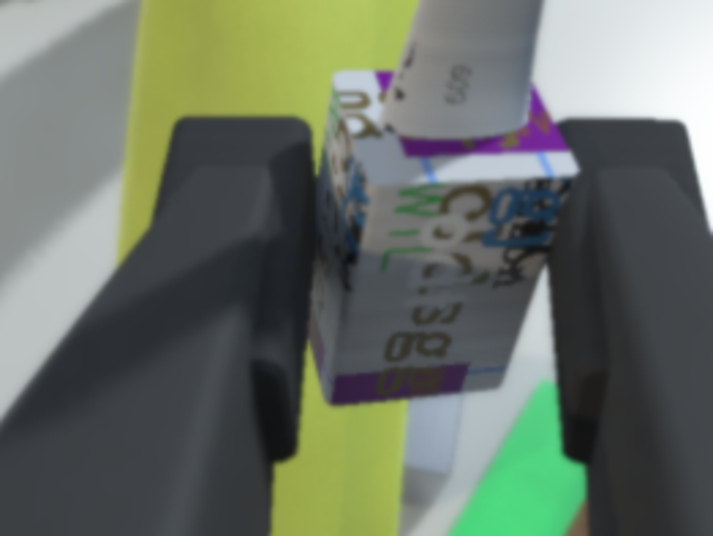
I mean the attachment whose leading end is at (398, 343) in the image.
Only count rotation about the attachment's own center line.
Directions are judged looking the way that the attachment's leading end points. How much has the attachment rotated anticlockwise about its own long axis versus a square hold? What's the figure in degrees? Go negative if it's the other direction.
15
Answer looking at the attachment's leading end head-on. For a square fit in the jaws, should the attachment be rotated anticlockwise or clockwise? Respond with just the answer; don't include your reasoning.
anticlockwise
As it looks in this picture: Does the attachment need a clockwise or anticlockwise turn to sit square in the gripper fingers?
clockwise
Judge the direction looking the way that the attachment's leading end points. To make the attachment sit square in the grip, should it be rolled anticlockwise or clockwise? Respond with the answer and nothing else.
clockwise
